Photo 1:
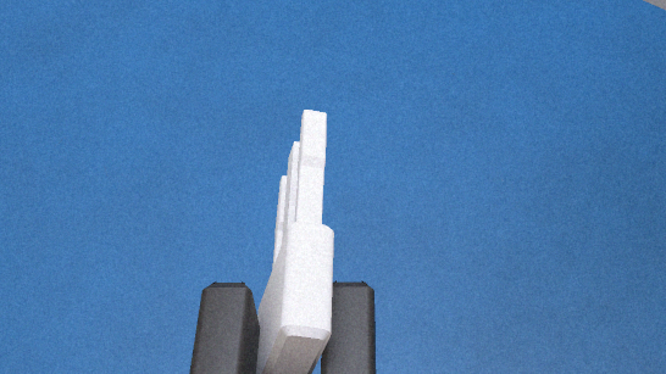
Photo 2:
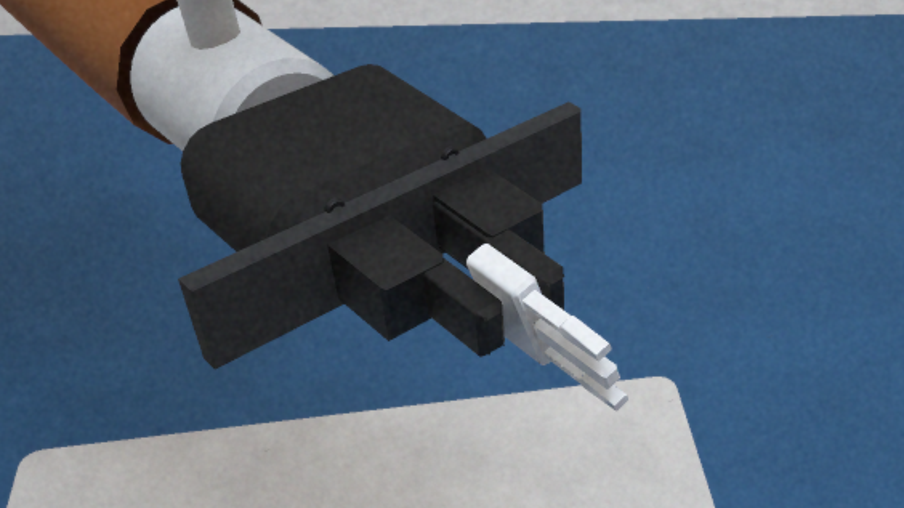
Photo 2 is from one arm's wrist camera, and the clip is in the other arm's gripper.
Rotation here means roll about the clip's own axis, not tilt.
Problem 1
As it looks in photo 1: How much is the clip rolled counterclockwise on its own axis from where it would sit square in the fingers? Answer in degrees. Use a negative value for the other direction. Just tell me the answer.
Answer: -16.4

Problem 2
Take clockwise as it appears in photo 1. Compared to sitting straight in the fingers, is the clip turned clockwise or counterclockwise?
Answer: clockwise
